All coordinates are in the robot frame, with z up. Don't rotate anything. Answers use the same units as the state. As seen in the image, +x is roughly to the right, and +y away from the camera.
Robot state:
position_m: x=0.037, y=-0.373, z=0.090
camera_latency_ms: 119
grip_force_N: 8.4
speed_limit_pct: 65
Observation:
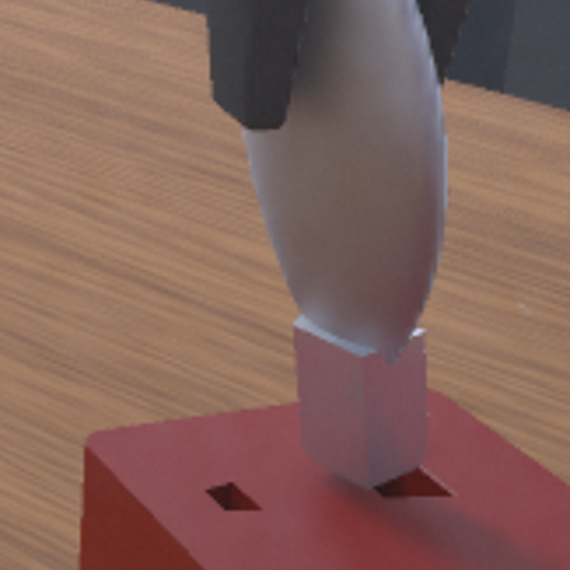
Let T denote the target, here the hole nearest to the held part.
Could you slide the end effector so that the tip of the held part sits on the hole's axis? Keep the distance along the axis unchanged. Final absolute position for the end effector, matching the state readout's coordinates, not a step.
x=0.042, y=-0.371, z=0.090
